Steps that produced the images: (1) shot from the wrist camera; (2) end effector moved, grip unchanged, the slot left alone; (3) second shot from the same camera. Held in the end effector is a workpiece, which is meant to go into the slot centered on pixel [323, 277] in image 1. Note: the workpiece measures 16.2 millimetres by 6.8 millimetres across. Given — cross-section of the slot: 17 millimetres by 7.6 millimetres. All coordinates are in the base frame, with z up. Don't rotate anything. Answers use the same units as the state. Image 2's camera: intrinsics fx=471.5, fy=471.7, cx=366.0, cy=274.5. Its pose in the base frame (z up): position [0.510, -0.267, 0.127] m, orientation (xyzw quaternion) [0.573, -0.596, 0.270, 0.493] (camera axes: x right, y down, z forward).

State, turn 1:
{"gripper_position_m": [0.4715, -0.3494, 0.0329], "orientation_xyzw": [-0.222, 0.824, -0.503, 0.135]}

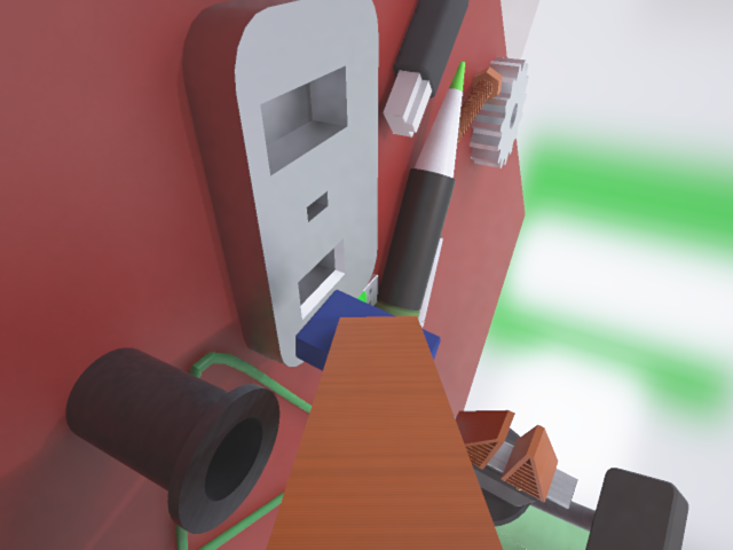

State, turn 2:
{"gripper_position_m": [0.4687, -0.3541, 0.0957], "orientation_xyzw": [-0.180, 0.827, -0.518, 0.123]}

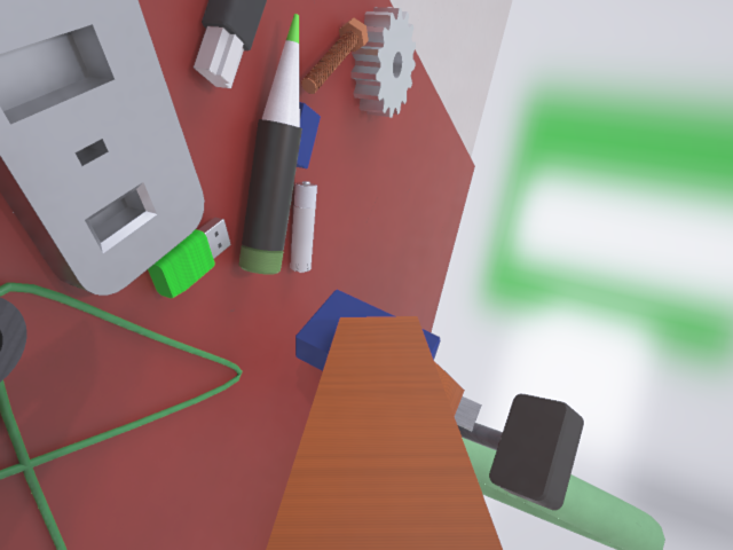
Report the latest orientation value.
[-0.180, 0.827, -0.518, 0.123]
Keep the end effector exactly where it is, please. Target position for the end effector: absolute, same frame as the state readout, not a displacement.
[0.4687, -0.3541, 0.0957]
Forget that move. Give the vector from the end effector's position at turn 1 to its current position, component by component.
[-0.0028, -0.0047, 0.0628]
